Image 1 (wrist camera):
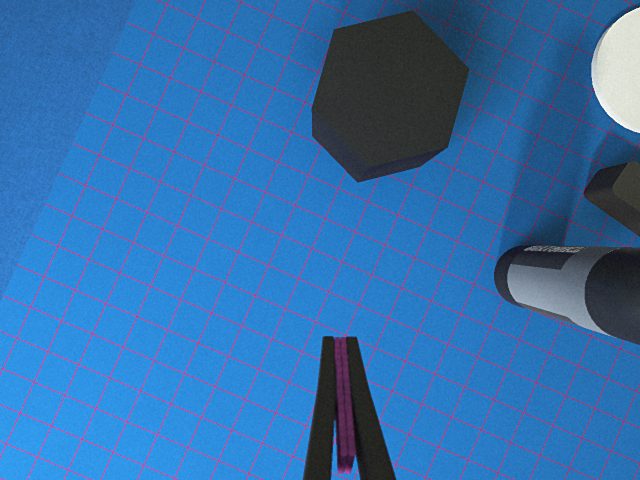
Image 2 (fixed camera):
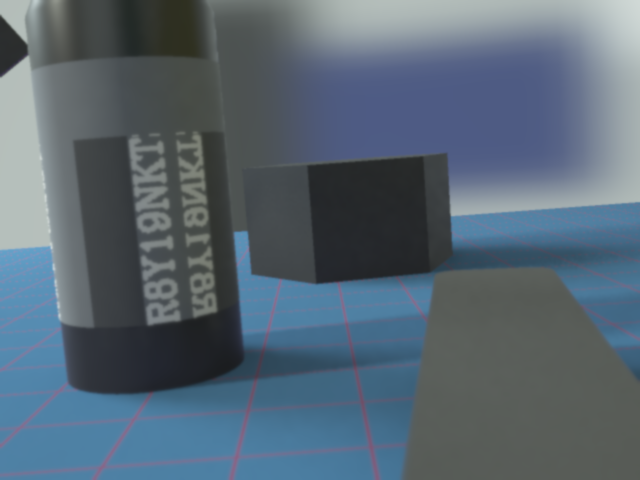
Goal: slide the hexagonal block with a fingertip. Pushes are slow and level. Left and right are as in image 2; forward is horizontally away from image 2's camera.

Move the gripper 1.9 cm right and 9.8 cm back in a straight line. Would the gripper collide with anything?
No
